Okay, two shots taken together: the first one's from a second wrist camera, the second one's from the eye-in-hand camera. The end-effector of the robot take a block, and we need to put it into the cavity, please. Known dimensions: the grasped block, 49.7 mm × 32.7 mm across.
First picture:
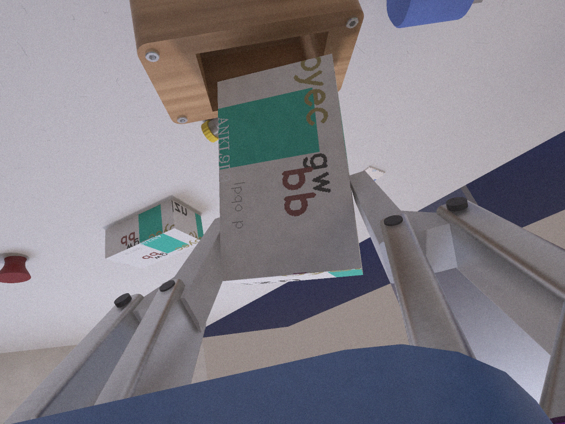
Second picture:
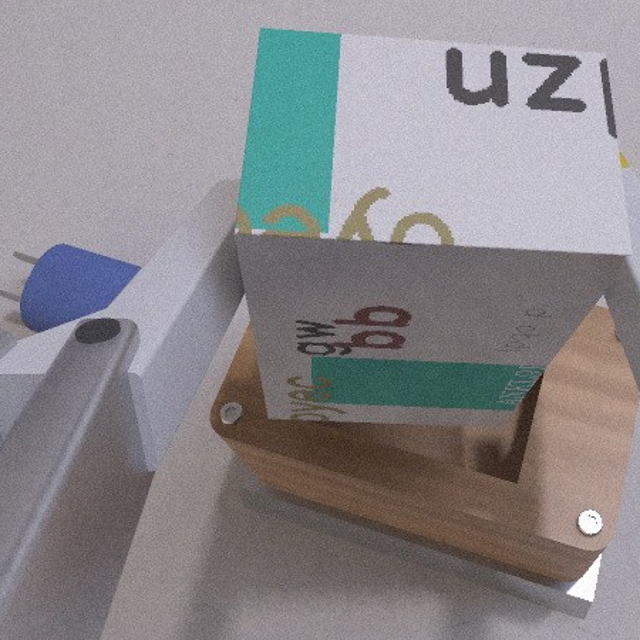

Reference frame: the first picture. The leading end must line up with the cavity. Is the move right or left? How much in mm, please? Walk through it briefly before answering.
Leading end at (282, 91), cavity at (264, 75)
Gap along the axis ≈ 13.2 mm
Pushed straight in, it lands at (275, 68)
Its miss has a component of 12.7 px right
Scale that way ≈ 2.1 px/mm
Offset = 12.7 / 2.1 = 6.0 mm
Answer: left, 6.0 mm

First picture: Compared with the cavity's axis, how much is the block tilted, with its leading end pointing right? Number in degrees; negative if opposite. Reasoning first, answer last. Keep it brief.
Leading end at (282, 91)
50 mm back along its center line: (290, 193)
If it were straight, that would be at (310, 190)
The difference has a component of 20.2 px left
At about 2.38 px/mm, that's 20.2 / 2.38 = 8.5 mm
Its tail end leans asin(8.5 / 50) = 10° that way, so its leading end points right
Answer: 10

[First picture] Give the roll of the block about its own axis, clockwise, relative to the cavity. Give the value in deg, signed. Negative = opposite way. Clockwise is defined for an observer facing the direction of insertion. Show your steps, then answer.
Across its leading end, its midline runs from (232, 103) to (336, 79)
Matched to the cavity, that would run from (228, 93) to (335, 89)
So it's rolled about 17° counterclockwise
Answer: -17

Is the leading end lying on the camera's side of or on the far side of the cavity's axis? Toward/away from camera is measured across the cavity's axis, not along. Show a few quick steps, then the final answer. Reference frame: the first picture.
The first picture: leading end at (282, 91), cavity at (264, 75)
The second picture: leading end at (387, 350), cavity at (418, 364)
Let g be the gap along the axis, d the offset away from the first picture's camera, and s the offset to the right in the first picture
s ≈ 6.1 mm
In the first picture it looks 8.7 mm out along the axis: 0.78 g + 0.62 d - 0.01 s = 8.7
In the second picture it looks 4.1 mm out along the axis: 0.36 g + 0.9 d + 0.23 s = 4.1
Solving: g = 13.0 mm, d = -2.2 mm
Answer: camera's side

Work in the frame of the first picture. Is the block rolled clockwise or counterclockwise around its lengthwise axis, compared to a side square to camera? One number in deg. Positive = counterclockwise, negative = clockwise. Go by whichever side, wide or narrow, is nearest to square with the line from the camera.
12
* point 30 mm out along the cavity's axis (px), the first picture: (279, 129)
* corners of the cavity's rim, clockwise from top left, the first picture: (195, 53), (328, 31), (315, 92), (212, 111)
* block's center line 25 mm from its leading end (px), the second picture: (396, 307)
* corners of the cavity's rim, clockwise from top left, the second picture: (334, 262), (557, 319), (517, 484), (275, 411)
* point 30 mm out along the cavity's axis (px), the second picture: (410, 311)
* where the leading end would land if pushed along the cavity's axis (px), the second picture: (392, 371)
